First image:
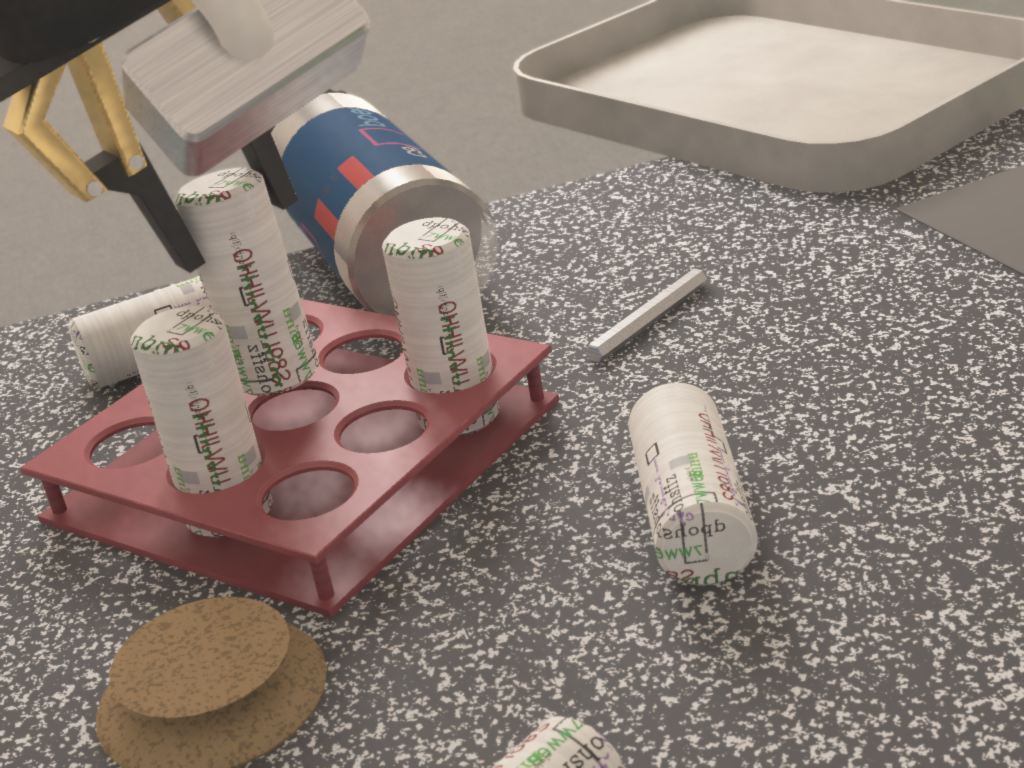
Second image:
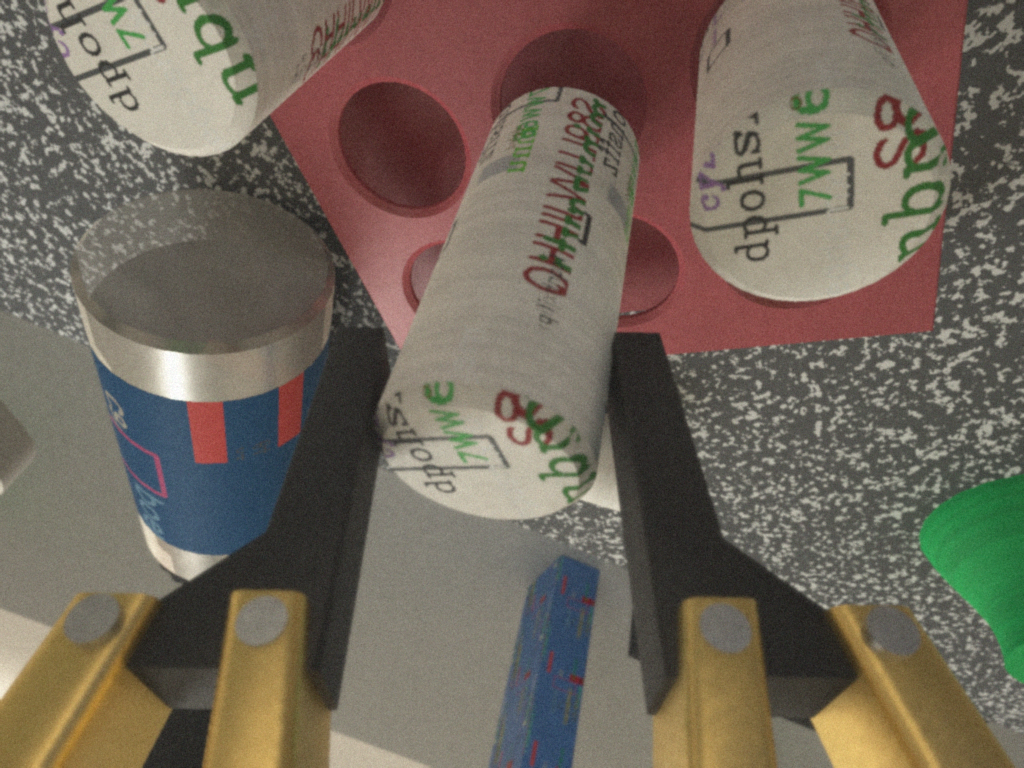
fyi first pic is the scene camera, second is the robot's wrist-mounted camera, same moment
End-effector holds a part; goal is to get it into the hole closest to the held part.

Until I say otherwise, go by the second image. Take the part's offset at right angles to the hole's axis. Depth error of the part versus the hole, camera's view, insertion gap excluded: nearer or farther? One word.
farther
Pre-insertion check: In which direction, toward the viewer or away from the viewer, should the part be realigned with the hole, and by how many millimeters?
Toward the viewer, 4.5 mm
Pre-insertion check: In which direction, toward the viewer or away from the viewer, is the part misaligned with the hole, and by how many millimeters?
Away from the viewer, 4.5 mm
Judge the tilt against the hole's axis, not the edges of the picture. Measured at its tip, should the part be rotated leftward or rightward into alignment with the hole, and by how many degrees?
Rightward, 3°
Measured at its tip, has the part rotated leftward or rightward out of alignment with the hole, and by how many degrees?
Leftward, 3°
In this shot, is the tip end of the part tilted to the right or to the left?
It's tilted to the left.
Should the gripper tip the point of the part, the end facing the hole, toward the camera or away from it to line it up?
Away from it
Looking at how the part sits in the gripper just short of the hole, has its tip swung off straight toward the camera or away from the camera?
Its tip has swung 5° toward the camera.
